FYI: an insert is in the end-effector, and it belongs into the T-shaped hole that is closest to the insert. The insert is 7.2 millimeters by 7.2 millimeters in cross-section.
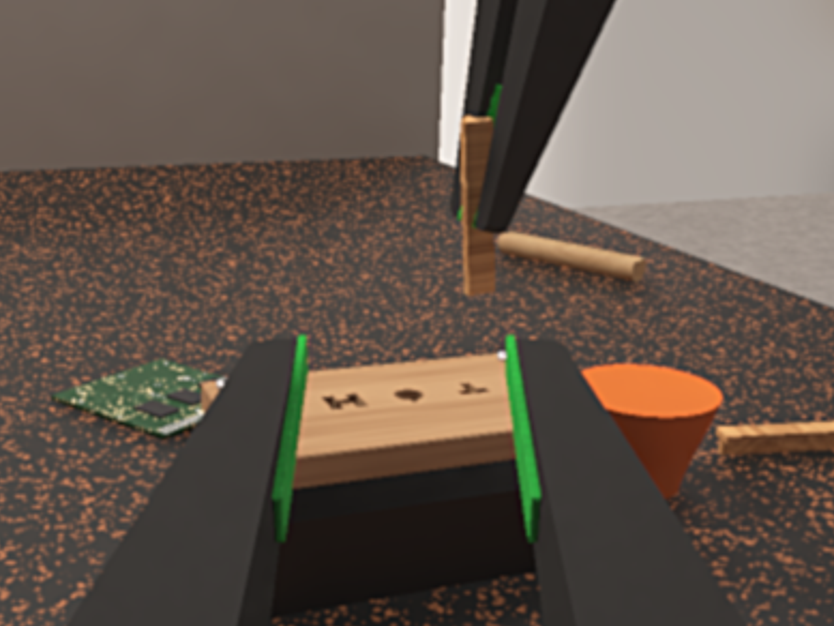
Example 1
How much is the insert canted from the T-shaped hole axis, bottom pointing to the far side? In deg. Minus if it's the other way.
1.6

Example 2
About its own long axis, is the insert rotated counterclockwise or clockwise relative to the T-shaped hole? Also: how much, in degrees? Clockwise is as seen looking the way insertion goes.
Unclear from this view: probably between 21.0° clockwise and 13.0° counterclockwise. A closer look or another angle would help.

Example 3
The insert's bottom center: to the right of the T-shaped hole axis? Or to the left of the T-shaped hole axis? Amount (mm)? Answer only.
right, 0.1 mm
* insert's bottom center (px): (475, 290)
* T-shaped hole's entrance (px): (470, 387)
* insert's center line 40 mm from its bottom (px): (472, 126)
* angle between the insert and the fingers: 19.0°
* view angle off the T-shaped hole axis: 69.9°
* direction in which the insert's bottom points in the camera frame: [0.04, 0.94, 0.33]

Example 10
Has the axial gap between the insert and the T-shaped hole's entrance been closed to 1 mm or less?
no
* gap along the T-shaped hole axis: 25.5 mm
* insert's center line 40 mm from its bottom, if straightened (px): (484, 126)
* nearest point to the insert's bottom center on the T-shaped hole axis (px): (475, 290)
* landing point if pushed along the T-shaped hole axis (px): (470, 387)
